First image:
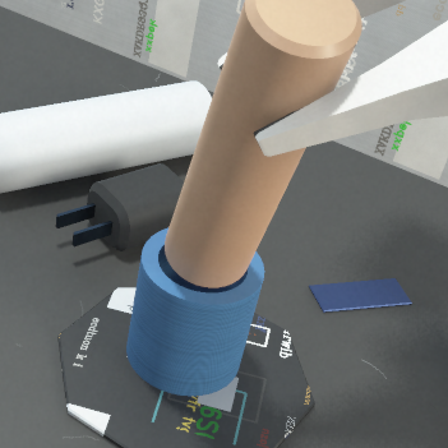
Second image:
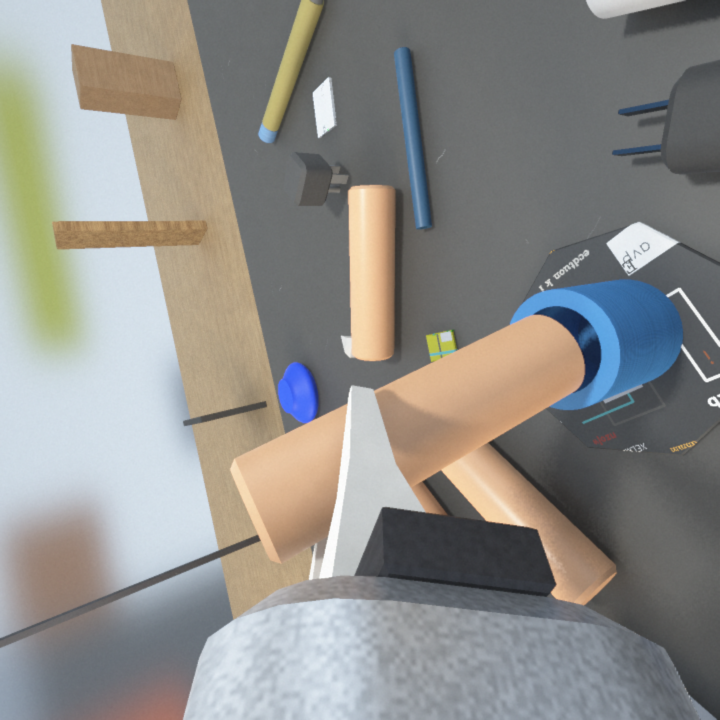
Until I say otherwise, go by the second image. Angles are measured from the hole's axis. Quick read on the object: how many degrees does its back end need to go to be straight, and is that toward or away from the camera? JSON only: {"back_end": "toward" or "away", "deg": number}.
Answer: {"back_end": "toward", "deg": 13.9}

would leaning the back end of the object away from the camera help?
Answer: no

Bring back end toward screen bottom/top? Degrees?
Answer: Toward screen top, 10.4°

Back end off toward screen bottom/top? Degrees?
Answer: Toward screen bottom, 10.4°

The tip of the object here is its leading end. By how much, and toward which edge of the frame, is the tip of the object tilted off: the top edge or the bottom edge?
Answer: 10.4° toward the top edge
